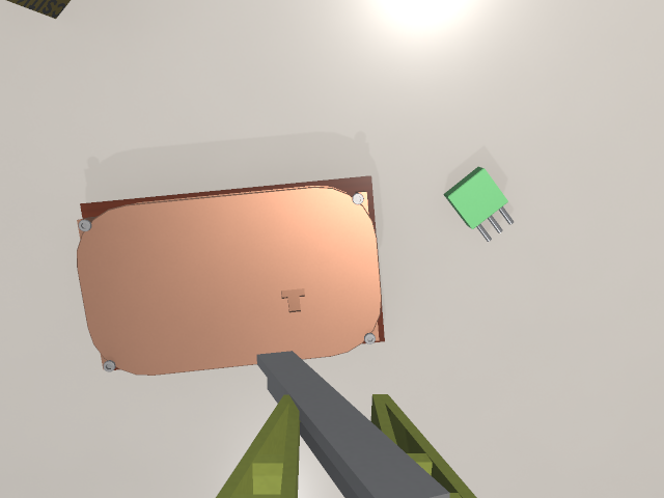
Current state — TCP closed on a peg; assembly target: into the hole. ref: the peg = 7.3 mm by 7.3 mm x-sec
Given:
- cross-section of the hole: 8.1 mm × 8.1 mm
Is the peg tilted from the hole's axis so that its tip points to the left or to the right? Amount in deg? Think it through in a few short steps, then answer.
Tip at (275, 370)
30 mm back along its center line: (327, 431)
If it were straight, that would be at (260, 456)
The difference has a component of 66.7 px to the right
At about 7.11 px/mm, that's 66.7 / 7.11 = 9.4 mm
Its tail end leans asin(9.4 / 30) = 18° that way, so its tip points to the left
Answer: left, 18°
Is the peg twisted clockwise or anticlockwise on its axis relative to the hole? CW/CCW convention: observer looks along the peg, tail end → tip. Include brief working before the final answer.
Across its tip, its midline runs from (257, 372) to (292, 368)
Matched to the hole, that would run from (257, 374) to (292, 366)
So it's rolled about 6° clockwise
Answer: clockwise
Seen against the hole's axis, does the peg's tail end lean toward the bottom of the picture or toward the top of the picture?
up
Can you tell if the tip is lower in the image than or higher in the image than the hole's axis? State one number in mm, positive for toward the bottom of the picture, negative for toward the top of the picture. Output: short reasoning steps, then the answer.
Tip at (275, 370), hole at (293, 300)
Gap along the axis ≈ 72.8 mm
Pushed straight in, it lands at (289, 286)
Its miss has a component of 14.5 px toward the top of the picture
Scale that way ≈ 2.8 px/mm
Offset = 14.5 / 2.8 = 5.2 mm
Answer: -5.2
